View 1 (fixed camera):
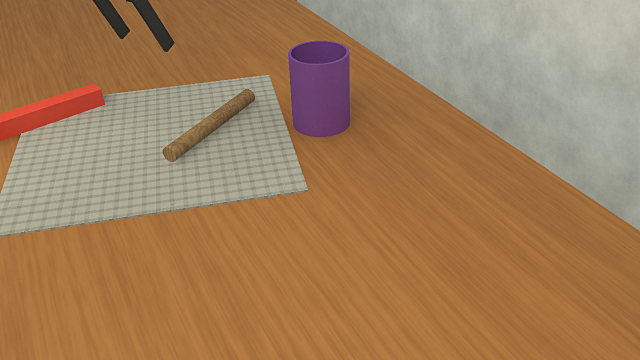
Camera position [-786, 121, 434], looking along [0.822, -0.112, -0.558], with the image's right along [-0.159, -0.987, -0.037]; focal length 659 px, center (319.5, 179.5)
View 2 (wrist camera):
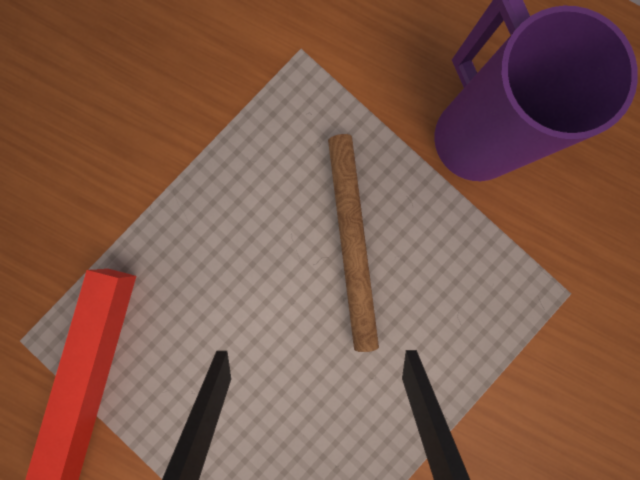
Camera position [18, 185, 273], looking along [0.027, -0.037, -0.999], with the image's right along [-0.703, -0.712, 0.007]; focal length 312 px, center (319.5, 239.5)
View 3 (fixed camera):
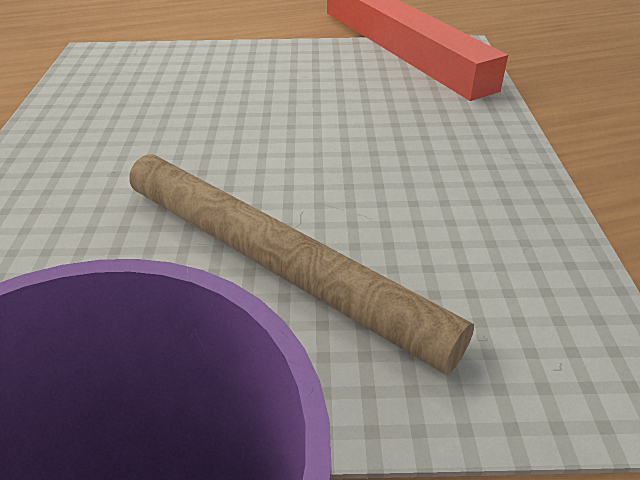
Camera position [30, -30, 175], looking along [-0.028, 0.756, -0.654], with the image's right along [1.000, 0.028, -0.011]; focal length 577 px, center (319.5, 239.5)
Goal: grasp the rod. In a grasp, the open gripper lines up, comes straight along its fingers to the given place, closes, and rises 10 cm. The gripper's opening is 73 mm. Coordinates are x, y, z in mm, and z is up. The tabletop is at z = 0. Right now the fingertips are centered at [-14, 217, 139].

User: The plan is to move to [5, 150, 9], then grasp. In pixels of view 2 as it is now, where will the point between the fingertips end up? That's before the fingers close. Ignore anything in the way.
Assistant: [357, 236]

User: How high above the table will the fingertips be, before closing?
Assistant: 9 mm

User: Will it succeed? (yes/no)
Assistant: yes
